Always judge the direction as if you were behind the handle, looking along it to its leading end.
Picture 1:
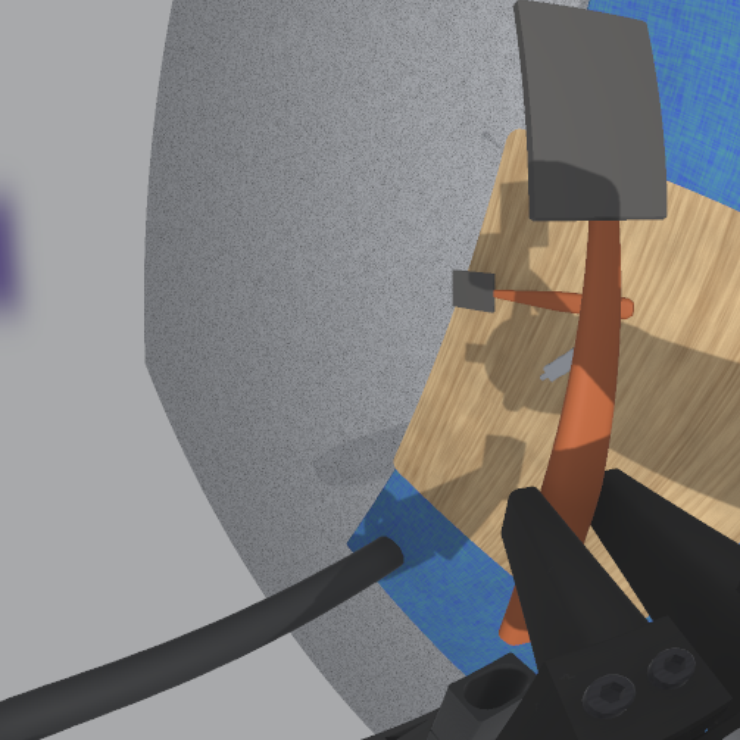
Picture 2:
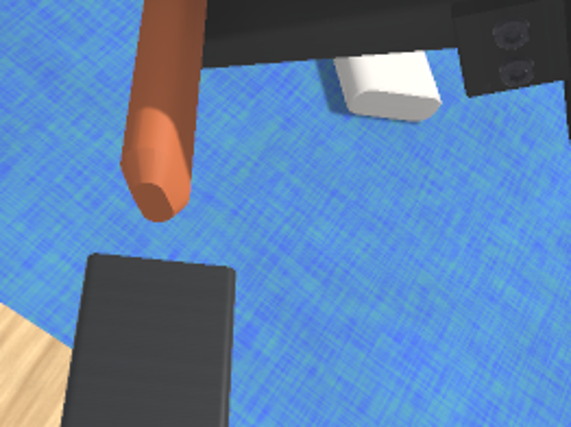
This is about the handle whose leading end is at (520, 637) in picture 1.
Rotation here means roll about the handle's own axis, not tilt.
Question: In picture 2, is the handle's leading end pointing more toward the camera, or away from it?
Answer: Toward
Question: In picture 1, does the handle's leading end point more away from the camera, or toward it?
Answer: Away
